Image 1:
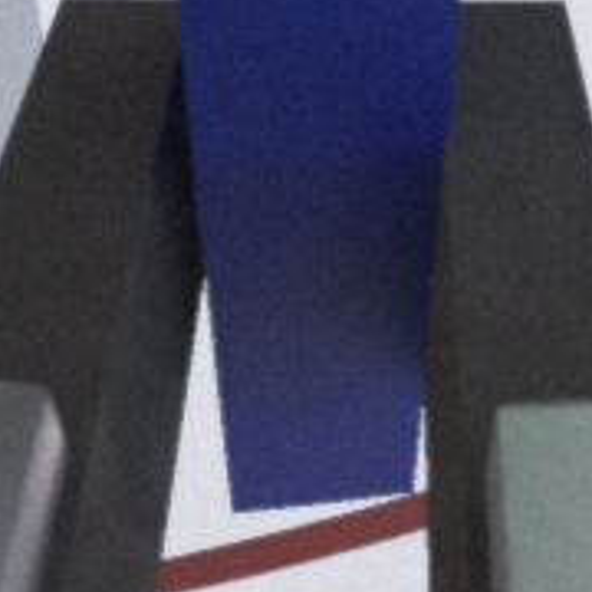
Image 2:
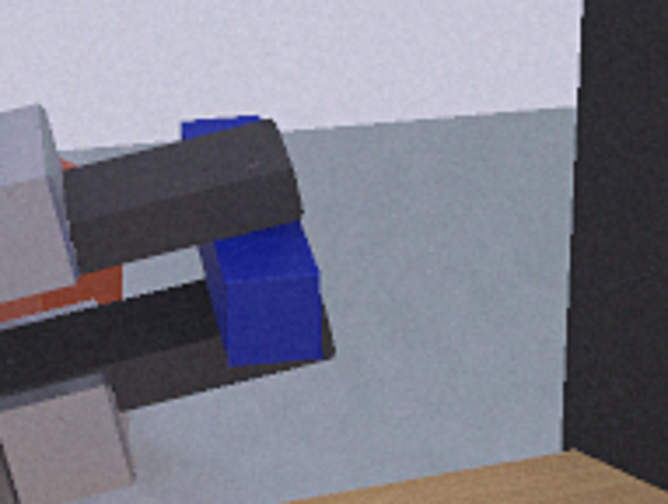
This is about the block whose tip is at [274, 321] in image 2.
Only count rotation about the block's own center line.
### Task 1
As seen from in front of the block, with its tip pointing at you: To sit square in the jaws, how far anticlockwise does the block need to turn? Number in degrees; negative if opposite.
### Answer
10
